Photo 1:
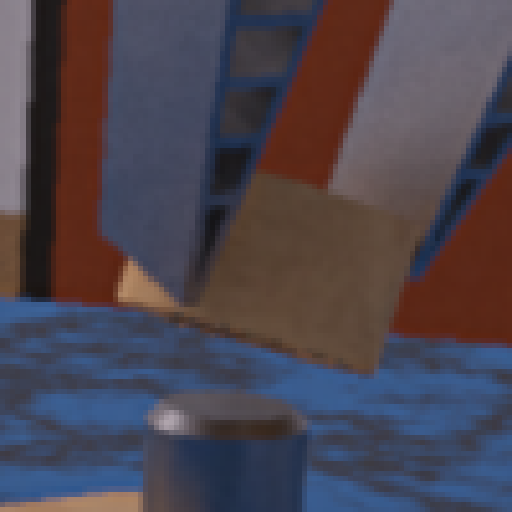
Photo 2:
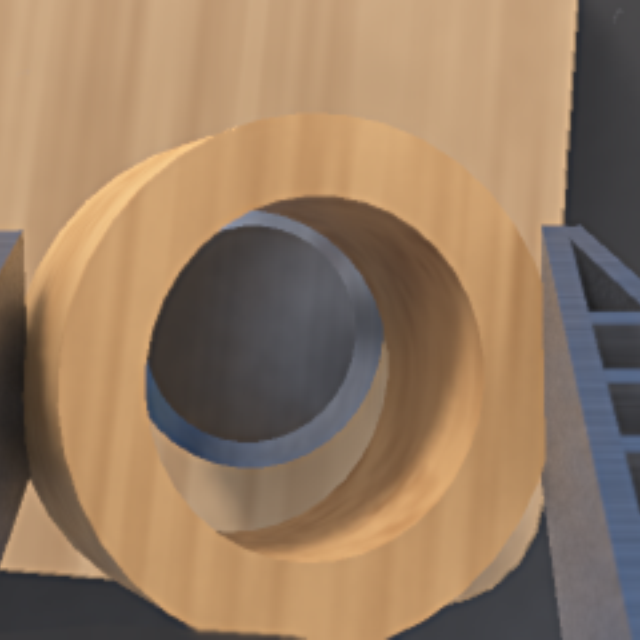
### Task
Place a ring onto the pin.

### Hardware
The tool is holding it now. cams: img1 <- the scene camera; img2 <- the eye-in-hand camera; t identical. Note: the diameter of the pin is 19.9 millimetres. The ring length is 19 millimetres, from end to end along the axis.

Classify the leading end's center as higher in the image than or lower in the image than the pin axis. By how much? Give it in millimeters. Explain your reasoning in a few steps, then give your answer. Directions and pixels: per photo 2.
Leading end at (241, 367), pin at (250, 332)
Gap along the axis ≈ 8.8 mm
Pushed straight on, it lands at (250, 362)
Its miss has a component of 30.1 px down in the image
Scale that way ≈ 13.73 px/mm
Offset = 30.1 / 13.73 = 2.2 mm
=> Lower, 2.2 mm
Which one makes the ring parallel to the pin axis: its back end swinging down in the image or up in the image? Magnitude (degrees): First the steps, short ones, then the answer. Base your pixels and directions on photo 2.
Leading end at (241, 367)
10 mm back along its center line: (280, 371)
If it were straight, that would be at (229, 374)
The difference has a component of 2.5 px up in the image
At about 15.72 px/mm, that's 2.5 / 15.72 = 0.2 mm
Its back end leans asin(0.2 / 10) = 1° that way, so its leading end points down in the image
=> Down, 1°
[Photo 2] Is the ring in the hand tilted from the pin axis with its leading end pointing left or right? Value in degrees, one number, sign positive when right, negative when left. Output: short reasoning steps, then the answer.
Leading end at (241, 367)
10 mm back along its center line: (280, 371)
If it were straight, that would be at (229, 374)
The difference has a component of 50.9 px right
At about 15.21 px/mm, that's 50.9 / 15.21 = 3.3 mm
Its back end leans asin(3.3 / 10) = 19° that way, so its leading end points left
=> -19
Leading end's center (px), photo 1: (244, 338)
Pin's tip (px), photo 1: (227, 405)
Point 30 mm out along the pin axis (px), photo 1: (241, 163)
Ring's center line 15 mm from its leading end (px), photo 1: (280, 221)
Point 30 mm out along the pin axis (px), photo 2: (213, 345)
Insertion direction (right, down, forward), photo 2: [-0.03, 0.22, 0.97]
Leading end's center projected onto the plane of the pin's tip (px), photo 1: (240, 409)
